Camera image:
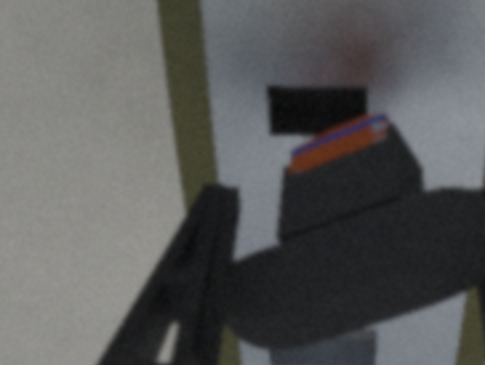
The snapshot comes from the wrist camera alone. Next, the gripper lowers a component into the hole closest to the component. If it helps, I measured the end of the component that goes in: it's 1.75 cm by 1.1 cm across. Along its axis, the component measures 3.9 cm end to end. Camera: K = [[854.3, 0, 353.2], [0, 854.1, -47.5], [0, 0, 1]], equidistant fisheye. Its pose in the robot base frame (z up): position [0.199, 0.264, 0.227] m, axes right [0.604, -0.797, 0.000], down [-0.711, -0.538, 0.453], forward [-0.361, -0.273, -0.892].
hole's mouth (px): (317, 112)
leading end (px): (352, 133)
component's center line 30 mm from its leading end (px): (352, 261)
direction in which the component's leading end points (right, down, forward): [0.00, -0.45, 0.89]
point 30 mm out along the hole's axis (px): (310, 232)

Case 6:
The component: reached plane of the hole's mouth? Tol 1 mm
no
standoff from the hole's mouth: 6 mm
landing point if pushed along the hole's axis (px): (352, 112)
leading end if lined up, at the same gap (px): (316, 132)

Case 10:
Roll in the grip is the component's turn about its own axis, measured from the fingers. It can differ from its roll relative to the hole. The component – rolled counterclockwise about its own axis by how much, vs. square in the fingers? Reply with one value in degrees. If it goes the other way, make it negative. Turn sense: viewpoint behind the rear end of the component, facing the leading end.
28

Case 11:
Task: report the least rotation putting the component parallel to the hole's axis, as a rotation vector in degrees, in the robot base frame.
[0, 0, 0]

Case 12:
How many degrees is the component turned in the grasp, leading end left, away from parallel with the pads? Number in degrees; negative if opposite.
0

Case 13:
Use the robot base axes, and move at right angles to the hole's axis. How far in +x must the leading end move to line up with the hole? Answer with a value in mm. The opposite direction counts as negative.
-4

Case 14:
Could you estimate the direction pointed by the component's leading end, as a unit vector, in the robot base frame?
[0.00, 0.00, -1.00]

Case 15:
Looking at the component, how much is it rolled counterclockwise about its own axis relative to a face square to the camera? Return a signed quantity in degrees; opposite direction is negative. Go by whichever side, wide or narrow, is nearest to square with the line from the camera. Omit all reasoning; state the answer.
28

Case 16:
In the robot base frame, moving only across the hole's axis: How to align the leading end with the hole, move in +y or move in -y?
+y

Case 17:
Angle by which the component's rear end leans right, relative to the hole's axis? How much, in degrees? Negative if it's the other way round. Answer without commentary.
0

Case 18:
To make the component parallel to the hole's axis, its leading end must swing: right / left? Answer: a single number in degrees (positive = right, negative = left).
0

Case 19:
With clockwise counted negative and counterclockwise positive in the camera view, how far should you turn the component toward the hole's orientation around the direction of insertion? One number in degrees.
-28°

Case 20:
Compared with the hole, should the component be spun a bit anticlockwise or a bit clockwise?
clockwise
